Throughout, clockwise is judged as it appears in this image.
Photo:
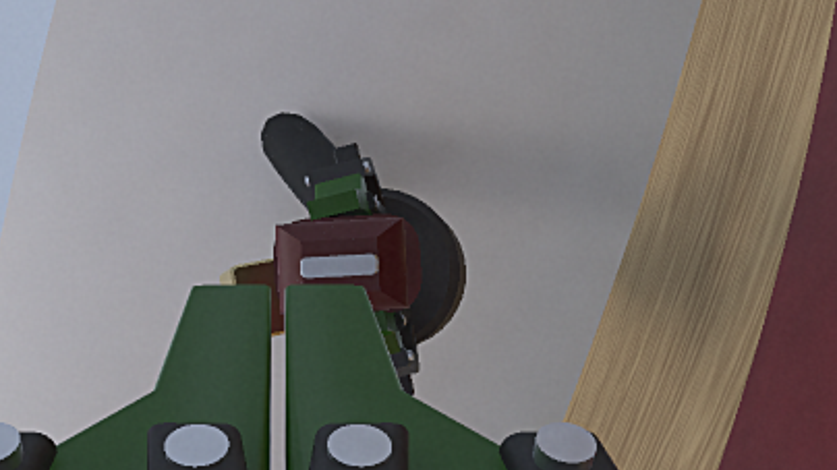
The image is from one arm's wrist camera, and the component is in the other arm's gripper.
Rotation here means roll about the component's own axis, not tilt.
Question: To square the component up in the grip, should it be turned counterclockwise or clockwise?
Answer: counterclockwise
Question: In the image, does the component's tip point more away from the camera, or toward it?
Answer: toward
